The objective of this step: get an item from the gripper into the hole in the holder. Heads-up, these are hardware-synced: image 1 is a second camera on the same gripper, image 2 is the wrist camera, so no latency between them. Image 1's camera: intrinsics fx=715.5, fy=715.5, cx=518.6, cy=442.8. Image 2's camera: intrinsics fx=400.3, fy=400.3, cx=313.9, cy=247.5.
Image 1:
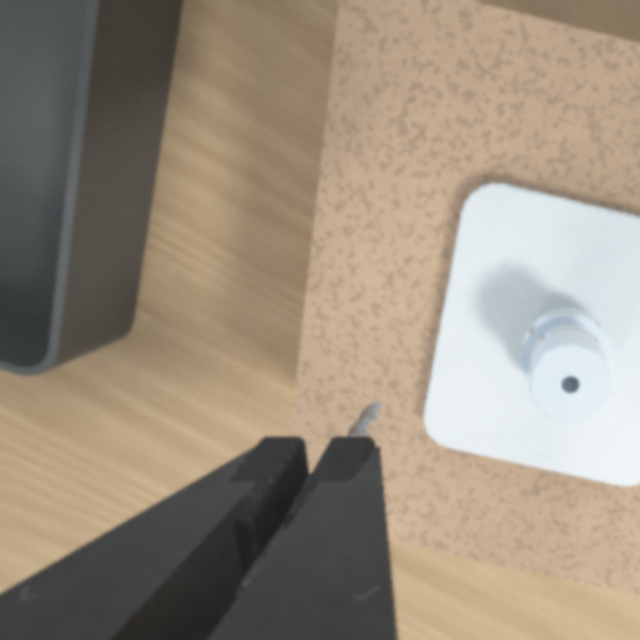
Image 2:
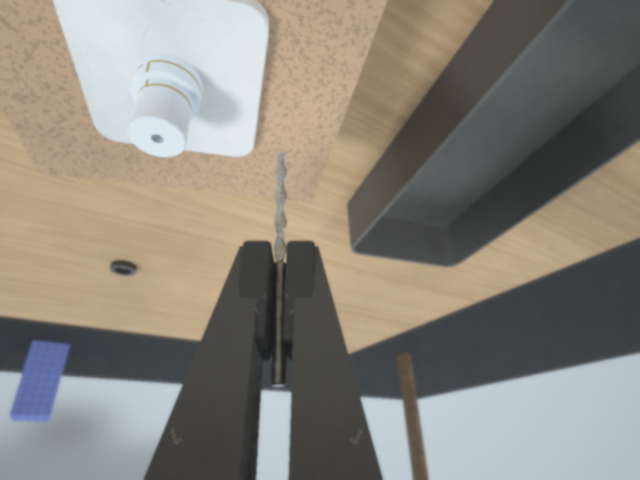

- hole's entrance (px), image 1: (570, 384)
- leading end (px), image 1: (375, 407)
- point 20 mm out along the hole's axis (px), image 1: (575, 421)
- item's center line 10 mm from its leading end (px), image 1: (362, 426)
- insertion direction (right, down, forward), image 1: [0.03, -0.37, 0.93]
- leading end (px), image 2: (281, 154)
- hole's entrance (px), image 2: (157, 138)
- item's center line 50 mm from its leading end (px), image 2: (279, 337)
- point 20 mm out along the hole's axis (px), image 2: (144, 196)
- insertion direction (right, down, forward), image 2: [-0.03, -0.87, 0.49]
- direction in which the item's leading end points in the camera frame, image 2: [-0.03, -0.87, 0.49]
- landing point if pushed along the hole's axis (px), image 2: (281, 131)
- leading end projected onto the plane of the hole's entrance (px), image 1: (385, 392)

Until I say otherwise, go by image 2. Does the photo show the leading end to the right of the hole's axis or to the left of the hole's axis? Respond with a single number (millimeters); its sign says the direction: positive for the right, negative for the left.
33

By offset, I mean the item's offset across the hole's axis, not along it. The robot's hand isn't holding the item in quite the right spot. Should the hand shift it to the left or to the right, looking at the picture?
It should shift it to the left.

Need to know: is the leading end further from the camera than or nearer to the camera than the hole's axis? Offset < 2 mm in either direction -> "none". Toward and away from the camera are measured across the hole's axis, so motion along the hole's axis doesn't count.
nearer

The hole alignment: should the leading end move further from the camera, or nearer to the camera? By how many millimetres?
further, 12 mm
